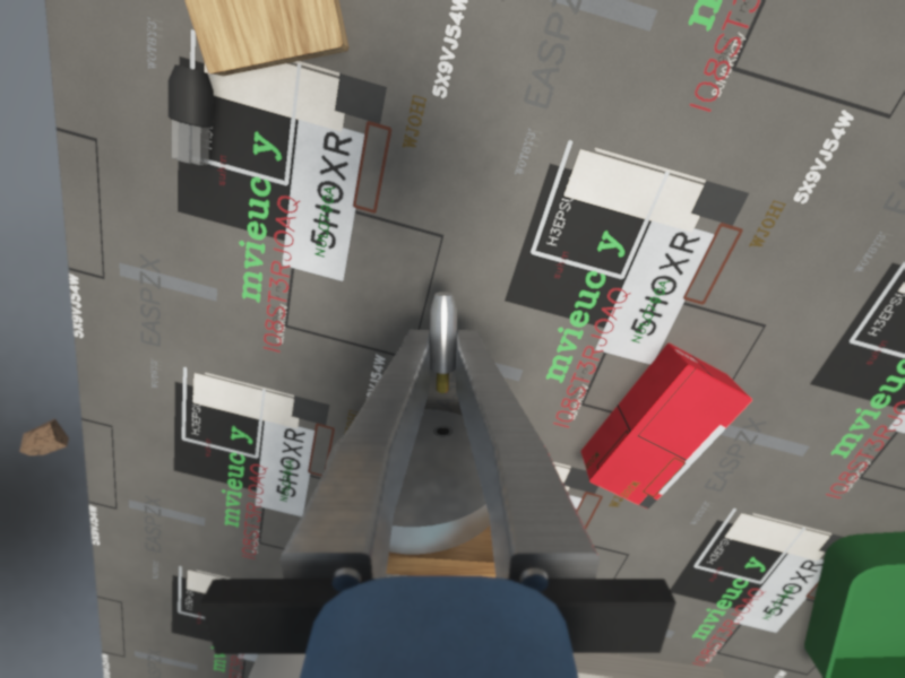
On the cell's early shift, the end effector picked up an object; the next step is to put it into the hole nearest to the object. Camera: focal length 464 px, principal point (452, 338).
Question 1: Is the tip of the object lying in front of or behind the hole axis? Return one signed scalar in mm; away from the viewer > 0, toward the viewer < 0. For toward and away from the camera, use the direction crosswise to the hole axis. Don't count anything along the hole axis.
-3.9
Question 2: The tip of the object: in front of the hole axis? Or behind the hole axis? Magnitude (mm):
3.9 mm in front
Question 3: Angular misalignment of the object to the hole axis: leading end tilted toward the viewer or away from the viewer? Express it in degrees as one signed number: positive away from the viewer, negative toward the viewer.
-5
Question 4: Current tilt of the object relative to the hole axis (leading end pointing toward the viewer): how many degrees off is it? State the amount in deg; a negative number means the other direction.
5
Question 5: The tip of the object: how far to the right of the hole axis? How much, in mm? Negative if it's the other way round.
-0.4
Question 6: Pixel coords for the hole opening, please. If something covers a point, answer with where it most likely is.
(443, 431)
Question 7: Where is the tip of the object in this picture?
(442, 391)
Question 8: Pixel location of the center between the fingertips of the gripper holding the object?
(443, 353)
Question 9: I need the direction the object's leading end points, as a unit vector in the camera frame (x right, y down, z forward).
[-0.02, 0.94, 0.33]
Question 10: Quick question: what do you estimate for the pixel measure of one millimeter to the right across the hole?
2.2
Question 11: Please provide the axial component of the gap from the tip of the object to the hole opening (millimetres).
23.6
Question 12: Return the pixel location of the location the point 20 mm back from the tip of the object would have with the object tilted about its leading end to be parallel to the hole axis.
(442, 350)
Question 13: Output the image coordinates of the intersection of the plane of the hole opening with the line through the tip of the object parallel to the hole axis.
(442, 436)
